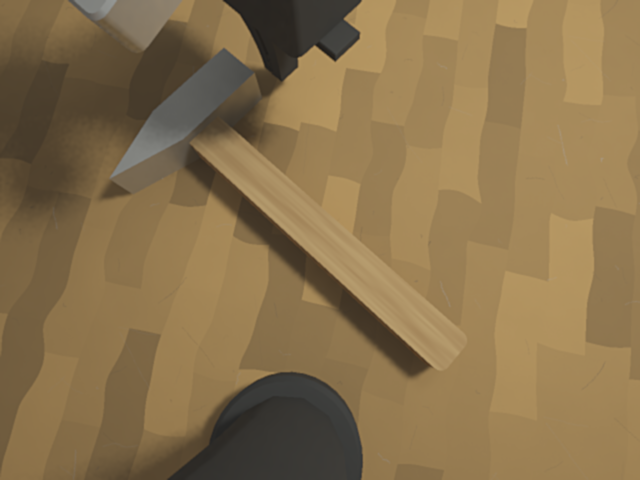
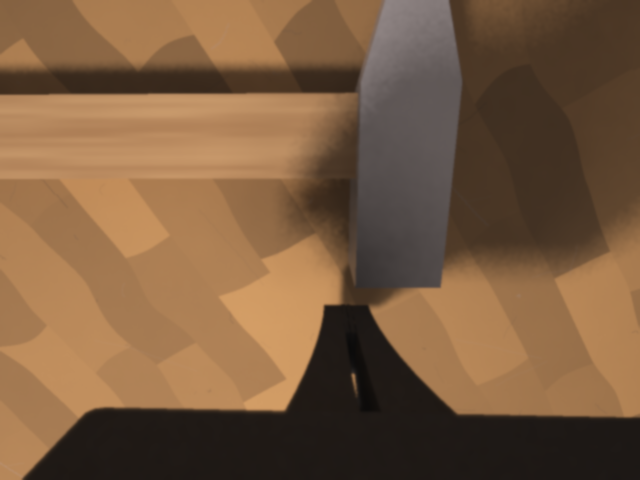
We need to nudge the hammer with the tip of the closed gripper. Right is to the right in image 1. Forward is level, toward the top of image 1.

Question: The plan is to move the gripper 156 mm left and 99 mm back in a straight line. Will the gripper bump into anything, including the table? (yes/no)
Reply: yes
